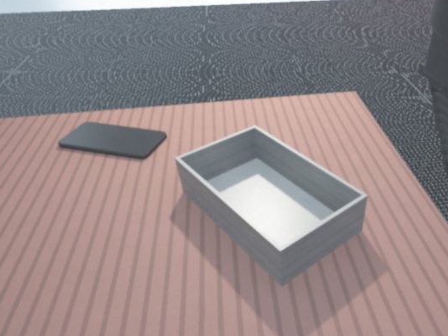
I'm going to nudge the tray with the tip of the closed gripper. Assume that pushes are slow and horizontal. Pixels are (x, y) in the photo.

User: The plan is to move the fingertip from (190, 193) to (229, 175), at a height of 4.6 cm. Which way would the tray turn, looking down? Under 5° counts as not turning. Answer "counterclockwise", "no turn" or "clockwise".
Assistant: clockwise
